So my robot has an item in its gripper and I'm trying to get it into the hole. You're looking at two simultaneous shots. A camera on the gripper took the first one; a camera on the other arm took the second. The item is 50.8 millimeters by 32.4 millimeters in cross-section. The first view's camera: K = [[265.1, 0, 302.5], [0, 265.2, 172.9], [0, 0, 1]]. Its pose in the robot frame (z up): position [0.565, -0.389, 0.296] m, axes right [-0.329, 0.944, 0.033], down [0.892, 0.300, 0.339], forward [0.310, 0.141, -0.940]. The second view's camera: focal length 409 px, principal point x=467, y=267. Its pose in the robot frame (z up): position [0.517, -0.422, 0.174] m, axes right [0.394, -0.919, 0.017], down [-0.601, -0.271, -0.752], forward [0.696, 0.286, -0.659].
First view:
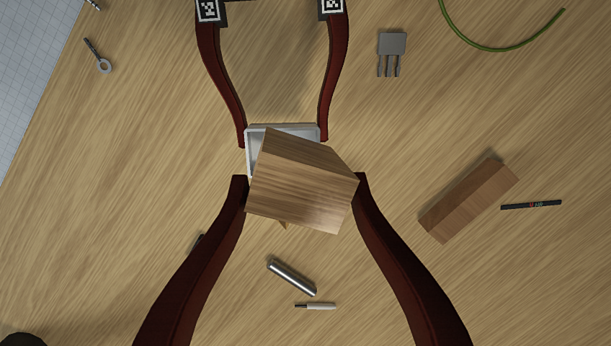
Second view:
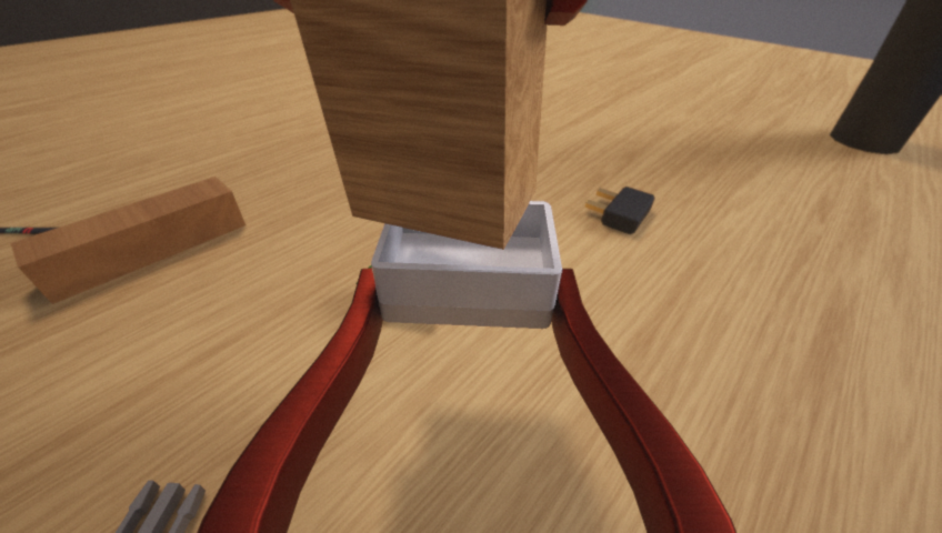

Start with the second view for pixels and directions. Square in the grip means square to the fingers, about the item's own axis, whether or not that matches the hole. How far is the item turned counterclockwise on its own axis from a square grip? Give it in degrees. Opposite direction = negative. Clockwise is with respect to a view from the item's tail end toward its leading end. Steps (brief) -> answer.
Across its leading end, its midline runs from x=379, y=191 to x=521, y=218
Square in the fingers, that would run from x=369, y=204 to x=524, y=202
So it's rolled about 20° clockwise
Answer: -20
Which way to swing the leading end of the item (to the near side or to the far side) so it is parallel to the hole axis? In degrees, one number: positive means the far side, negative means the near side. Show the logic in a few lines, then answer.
If it were straight, the item would be seen about 58° from end-on
It's seen about 57° from end-on
Its tail end leans 58 - 57 = 1° to the near side, so its leading end points to the far side
Answer: -1
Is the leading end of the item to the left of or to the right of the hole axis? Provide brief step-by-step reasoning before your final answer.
Leading end at x=445, y=203, hole at x=468, y=230
Gap along the axis ≈ 10.4 mm
Pushed straight in, it lands at x=446, y=229
Its miss has a component of 21.6 px left
Scale that way ≈ 2.92 px/mm
Offset = 21.6 / 2.92 = 7.4 mm
Answer: left
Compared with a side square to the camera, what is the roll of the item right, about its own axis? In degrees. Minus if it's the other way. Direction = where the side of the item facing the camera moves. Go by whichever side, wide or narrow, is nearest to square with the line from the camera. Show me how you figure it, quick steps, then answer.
Across its leading end, its midline runs from x=379, y=191 to x=521, y=218
Square to the camera, that would run from x=367, y=211 to x=523, y=196
So it's rolled about 28° left
Answer: -28
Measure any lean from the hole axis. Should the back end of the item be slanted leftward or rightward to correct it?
It should be slanted rightward.
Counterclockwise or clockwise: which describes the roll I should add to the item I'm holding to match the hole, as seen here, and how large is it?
Counterclockwise, 20°.
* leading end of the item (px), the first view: x=292, y=156
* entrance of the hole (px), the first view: x=283, y=153
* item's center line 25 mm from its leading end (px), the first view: x=295, y=166
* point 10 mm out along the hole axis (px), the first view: x=283, y=157
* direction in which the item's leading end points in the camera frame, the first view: [-0.10, -0.32, 0.94]
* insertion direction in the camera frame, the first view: [-0.05, -0.34, 0.94]
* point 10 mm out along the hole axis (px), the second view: x=468, y=205
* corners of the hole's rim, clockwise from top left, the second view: x=398, y=199, x=544, y=204, x=554, y=268, x=377, y=261
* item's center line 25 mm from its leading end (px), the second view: x=438, y=129
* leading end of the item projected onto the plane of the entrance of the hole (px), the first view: x=292, y=153
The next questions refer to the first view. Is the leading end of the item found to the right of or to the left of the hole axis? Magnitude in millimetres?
7.4 mm right
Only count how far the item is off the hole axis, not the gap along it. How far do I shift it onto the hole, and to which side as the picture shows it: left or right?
7.4 mm to the left
